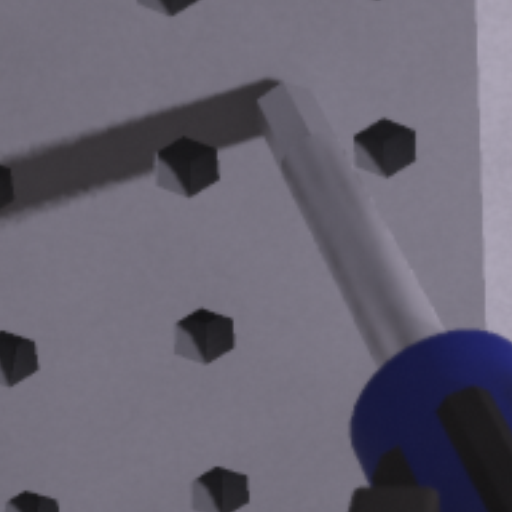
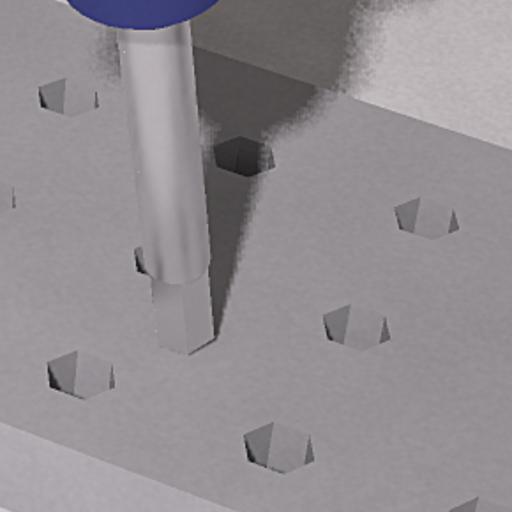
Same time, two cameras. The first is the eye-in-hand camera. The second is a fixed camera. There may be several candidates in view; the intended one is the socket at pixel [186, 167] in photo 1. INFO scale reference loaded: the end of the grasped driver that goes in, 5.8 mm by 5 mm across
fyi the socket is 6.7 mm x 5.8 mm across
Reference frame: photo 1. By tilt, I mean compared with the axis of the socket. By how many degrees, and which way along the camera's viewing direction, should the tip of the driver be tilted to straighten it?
4° away from the camera
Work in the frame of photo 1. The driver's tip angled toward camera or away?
toward
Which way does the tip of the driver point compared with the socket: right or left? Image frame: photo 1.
Left
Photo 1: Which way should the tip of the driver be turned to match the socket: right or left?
Right
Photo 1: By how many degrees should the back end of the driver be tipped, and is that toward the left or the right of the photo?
13°, toward the left.
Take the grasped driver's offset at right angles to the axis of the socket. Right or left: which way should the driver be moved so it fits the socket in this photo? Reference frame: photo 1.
left
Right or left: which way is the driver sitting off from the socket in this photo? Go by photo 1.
right
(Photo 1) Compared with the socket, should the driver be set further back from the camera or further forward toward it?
Further back
